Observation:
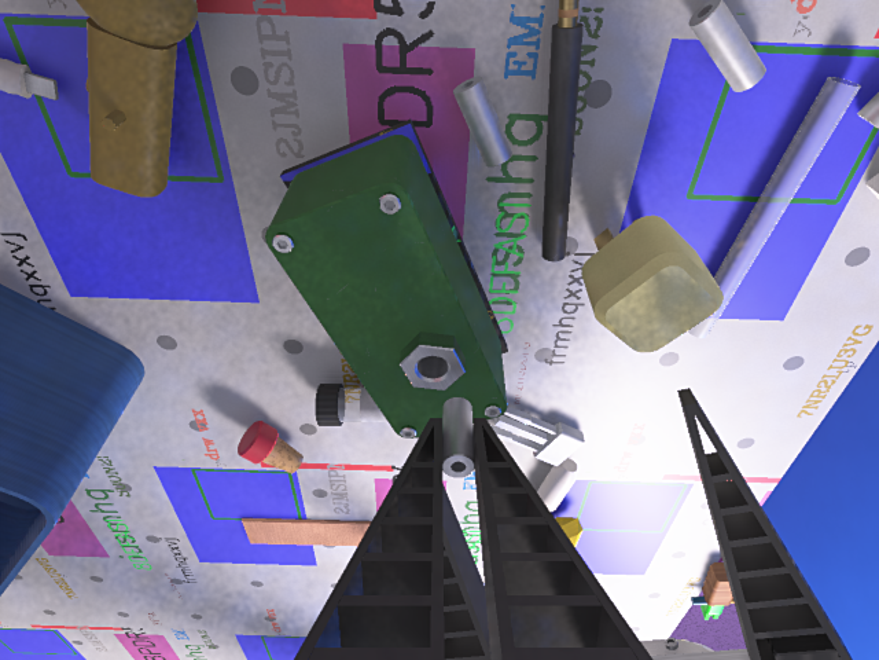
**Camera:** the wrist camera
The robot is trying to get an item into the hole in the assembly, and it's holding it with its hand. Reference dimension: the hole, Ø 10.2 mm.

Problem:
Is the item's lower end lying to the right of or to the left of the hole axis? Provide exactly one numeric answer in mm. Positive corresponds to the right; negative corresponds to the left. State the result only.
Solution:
8.0
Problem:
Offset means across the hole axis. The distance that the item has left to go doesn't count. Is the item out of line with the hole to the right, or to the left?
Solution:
right
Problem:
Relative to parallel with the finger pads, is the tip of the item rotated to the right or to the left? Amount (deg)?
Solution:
right, 1°
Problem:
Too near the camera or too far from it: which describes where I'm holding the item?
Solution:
Too far from it.
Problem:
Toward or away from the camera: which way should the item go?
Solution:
Toward the camera
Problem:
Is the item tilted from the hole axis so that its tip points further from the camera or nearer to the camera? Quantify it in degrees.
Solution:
further, 8°
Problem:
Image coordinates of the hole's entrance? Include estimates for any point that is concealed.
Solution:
[432, 369]
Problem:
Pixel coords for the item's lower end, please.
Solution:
[457, 408]
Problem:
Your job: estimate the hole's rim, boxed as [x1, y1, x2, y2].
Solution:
[417, 357, 448, 380]
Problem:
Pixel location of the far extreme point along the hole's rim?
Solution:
[432, 380]
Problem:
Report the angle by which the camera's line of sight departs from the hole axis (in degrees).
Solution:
44°
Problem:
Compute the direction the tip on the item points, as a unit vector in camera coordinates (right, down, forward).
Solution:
[0.01, -0.53, 0.85]
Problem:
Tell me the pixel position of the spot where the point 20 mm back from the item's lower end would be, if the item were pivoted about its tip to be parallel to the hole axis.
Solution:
[457, 460]
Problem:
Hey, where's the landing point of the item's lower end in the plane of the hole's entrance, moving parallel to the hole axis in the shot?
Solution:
[456, 385]
